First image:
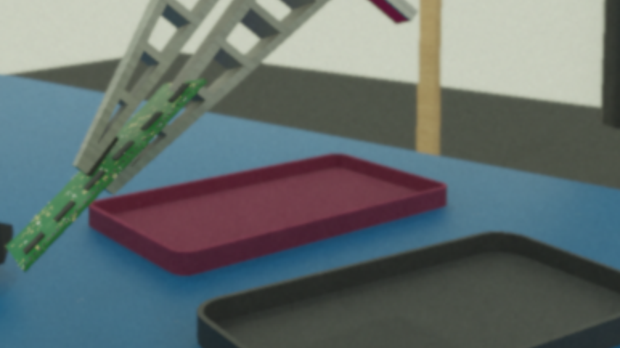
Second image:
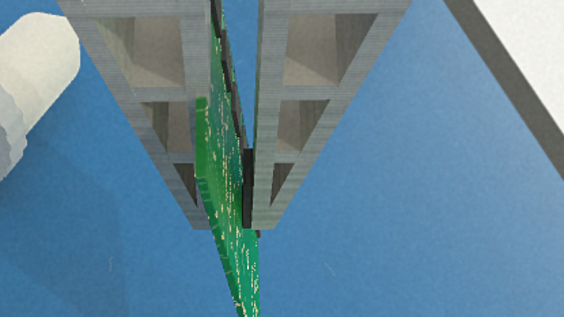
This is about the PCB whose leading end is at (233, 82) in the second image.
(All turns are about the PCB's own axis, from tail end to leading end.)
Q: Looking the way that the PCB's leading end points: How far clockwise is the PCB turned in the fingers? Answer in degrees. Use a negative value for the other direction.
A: -8

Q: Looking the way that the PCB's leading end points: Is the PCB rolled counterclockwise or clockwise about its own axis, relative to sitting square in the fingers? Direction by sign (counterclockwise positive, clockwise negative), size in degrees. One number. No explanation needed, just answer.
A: 8

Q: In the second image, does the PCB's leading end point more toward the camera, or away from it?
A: Away
